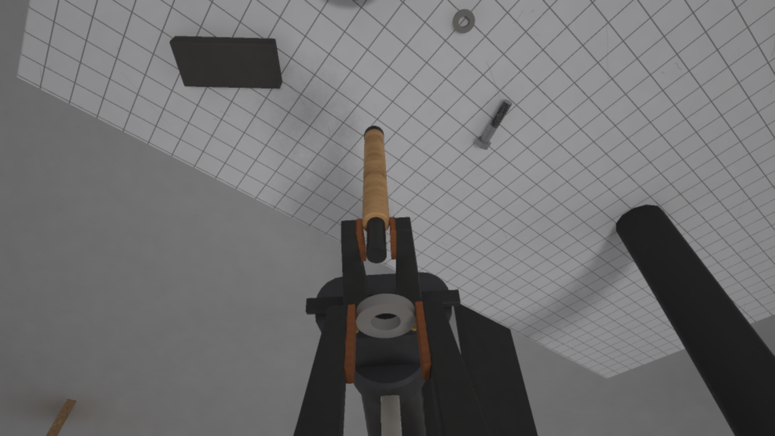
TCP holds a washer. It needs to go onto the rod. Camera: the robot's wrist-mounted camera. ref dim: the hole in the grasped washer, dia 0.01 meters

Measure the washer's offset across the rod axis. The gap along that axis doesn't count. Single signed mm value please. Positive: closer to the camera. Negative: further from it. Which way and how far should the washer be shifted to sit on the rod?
5
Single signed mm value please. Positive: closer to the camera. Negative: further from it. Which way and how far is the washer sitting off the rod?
-5
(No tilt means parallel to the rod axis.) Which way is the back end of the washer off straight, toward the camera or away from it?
Away from the camera, by 7°.
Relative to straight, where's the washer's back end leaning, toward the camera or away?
It's leaning away from the camera.
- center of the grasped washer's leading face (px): (385, 310)
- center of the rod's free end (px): (376, 255)
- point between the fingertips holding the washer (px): (385, 309)
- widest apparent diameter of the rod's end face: 20 px
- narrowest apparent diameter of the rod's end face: 16 px
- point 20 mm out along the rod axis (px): (377, 294)
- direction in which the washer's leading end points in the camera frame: [-0.04, -0.67, 0.74]
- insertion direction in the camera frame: [-0.04, -0.58, 0.82]
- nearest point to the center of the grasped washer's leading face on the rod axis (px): (377, 301)
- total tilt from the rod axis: 7 deg
